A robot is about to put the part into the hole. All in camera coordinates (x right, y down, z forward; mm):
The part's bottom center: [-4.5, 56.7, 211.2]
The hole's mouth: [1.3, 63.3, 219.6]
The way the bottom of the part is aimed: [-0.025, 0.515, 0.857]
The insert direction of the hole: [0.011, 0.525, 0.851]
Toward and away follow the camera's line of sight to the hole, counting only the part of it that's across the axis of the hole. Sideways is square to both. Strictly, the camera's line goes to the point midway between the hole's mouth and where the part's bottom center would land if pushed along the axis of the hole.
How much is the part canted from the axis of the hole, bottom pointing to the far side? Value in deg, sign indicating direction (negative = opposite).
+1
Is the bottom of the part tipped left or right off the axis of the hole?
Left
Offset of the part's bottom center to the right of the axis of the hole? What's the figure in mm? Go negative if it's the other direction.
-5.5
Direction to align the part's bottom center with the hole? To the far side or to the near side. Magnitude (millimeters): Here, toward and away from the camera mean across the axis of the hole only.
1.6 mm to the near side
